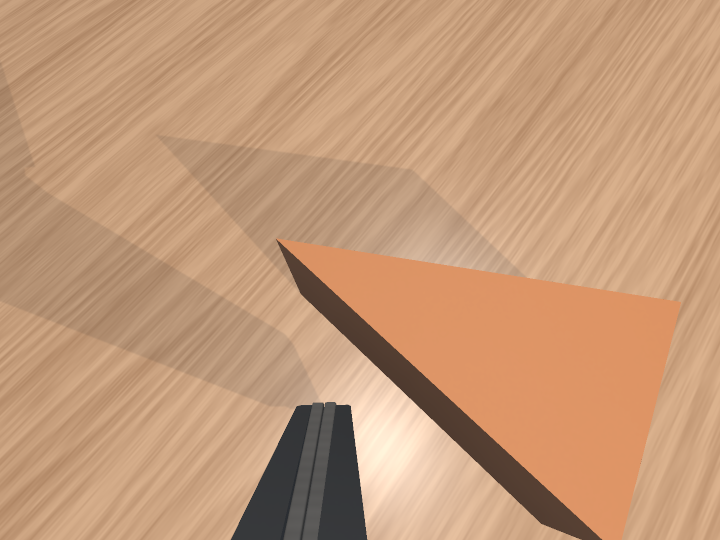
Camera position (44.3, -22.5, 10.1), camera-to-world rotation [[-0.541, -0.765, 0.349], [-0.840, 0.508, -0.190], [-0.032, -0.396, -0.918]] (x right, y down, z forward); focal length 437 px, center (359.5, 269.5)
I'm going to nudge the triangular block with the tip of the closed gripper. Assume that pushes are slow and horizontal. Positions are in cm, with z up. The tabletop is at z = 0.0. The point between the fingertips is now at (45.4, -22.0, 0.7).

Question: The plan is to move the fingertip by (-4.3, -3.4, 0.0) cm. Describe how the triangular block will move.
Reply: It slides, and turns counterclockwise by about 15° (seen from above).

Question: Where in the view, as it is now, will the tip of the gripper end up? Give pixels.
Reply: (599, 519)

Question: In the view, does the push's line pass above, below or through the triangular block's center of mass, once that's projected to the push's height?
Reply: Below it

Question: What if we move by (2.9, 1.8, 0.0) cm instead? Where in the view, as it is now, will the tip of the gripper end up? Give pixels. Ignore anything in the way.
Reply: (186, 349)

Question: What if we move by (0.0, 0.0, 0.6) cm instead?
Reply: (323, 417)

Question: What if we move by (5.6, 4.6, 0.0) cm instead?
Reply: (29, 318)
